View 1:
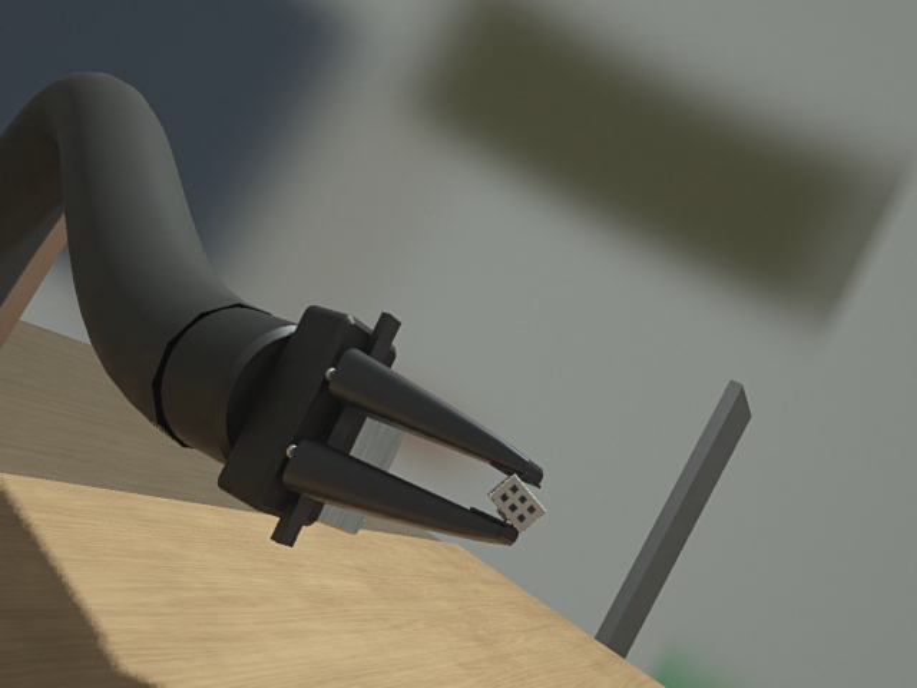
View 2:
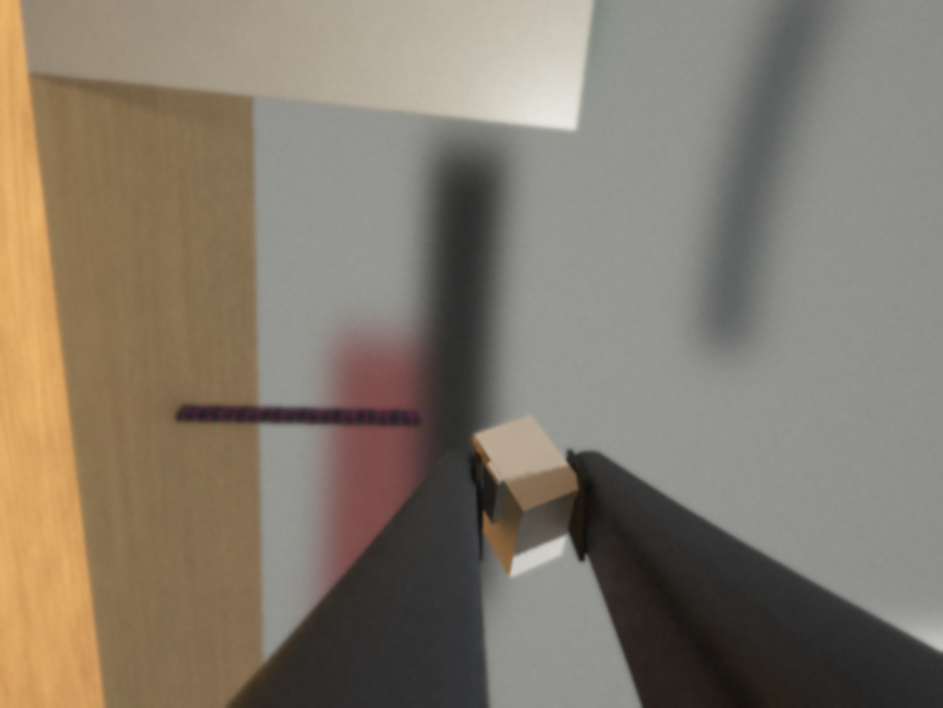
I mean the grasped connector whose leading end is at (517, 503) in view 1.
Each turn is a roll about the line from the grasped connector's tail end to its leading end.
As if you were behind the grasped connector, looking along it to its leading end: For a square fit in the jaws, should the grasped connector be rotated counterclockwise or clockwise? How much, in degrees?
26 deg clockwise
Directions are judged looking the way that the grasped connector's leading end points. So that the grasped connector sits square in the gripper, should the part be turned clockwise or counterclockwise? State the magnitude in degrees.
26 deg clockwise
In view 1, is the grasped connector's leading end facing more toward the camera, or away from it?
toward
